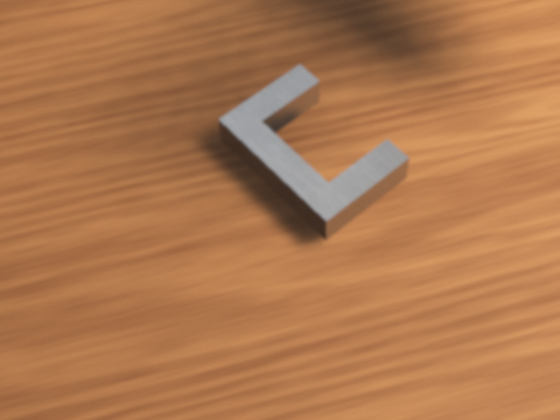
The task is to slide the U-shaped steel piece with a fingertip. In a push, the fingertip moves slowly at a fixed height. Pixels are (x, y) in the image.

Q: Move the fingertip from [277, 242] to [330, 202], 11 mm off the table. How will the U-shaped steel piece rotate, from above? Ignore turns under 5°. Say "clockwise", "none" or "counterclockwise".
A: counterclockwise
